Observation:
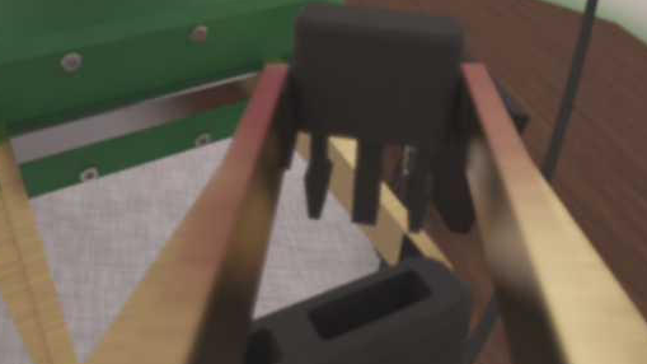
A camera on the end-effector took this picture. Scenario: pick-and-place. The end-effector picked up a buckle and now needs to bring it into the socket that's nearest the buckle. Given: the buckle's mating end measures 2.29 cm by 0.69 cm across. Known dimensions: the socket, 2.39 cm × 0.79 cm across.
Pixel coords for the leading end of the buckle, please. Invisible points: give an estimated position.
[365, 214]
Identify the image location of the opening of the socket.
[371, 303]
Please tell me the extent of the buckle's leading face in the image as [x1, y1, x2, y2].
[307, 195, 422, 234]
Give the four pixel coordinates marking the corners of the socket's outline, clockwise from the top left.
[304, 311], [413, 267], [436, 295], [323, 343]
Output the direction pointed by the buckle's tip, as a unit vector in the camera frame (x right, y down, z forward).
[-0.06, 0.89, 0.44]
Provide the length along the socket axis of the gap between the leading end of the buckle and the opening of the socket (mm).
16 mm
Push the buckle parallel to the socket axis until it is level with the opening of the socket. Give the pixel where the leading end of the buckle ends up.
[362, 278]
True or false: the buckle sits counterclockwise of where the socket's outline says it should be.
False.
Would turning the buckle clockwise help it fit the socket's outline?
No.
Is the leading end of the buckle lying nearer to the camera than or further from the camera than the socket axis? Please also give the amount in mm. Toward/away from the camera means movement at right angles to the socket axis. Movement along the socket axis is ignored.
Further, 6 mm
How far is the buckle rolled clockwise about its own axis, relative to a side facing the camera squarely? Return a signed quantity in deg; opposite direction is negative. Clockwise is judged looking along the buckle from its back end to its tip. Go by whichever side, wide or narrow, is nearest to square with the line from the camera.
5
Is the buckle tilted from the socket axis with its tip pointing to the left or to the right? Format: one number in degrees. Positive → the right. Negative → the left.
-1
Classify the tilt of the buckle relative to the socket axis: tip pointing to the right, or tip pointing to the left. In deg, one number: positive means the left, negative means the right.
1
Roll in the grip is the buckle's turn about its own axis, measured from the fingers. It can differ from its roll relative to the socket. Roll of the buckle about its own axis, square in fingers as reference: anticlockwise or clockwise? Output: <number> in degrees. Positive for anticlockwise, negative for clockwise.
-7
